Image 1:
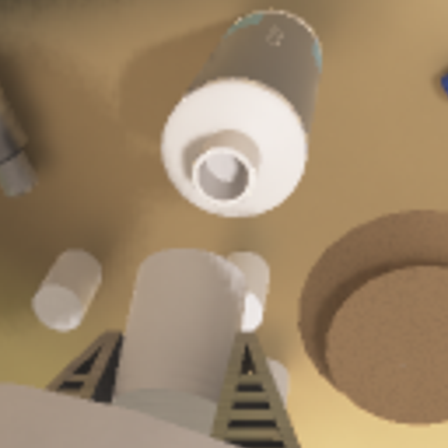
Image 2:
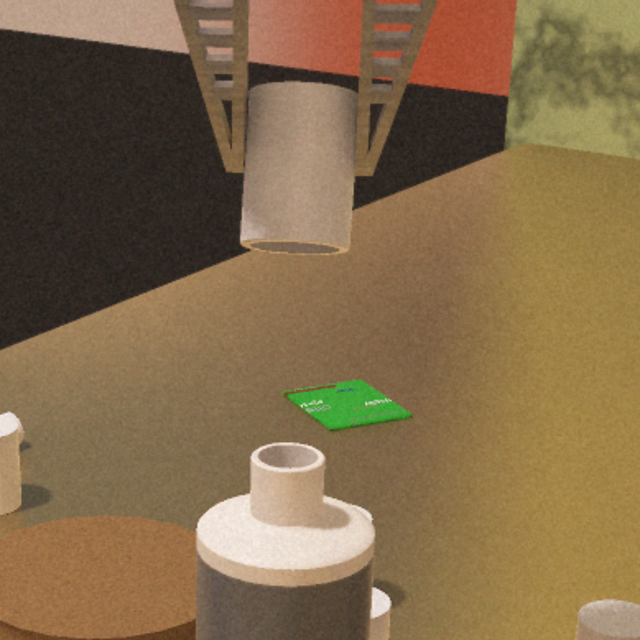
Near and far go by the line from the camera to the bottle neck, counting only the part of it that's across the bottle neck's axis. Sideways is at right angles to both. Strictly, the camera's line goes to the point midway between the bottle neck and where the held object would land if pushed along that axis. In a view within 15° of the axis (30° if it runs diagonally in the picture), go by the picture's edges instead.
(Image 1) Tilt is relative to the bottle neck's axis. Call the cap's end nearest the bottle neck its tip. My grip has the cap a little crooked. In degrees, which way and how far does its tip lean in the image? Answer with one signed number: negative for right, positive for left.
8°
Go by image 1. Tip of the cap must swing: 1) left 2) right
2
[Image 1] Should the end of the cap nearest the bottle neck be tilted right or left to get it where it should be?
right
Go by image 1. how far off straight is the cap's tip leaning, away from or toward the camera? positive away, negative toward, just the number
-22°
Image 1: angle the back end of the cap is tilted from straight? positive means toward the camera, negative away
-22°
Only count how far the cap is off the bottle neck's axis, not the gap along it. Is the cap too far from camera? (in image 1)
Yes
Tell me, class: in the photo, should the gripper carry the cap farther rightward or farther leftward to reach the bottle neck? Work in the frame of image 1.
It should carry it farther leftward.
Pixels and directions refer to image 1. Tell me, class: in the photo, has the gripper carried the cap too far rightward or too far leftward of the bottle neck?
It has carried it too far rightward.
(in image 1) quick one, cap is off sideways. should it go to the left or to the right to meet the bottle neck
to the left
